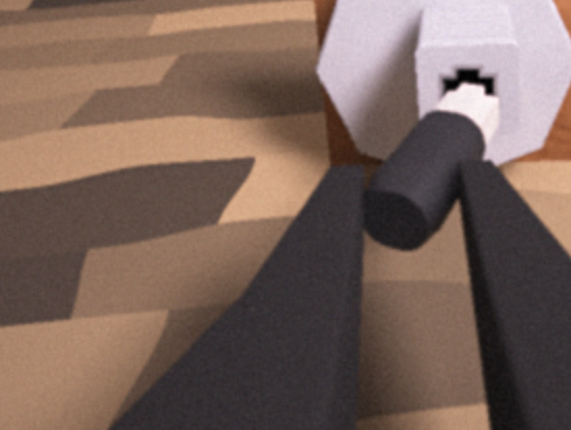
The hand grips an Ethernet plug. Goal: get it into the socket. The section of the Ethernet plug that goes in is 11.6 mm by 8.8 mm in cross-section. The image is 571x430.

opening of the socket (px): [468, 91]
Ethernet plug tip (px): [474, 107]
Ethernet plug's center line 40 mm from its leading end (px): [404, 204]
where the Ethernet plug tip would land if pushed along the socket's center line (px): [472, 89]
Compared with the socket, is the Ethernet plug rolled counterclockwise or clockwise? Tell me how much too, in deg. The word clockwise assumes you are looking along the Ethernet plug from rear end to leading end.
clockwise, 1 deg
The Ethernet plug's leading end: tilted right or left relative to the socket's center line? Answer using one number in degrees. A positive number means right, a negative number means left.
20
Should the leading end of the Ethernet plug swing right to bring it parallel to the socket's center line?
no
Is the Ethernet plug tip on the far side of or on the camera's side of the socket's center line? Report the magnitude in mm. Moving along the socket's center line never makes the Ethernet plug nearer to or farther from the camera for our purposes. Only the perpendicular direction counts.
0 mm
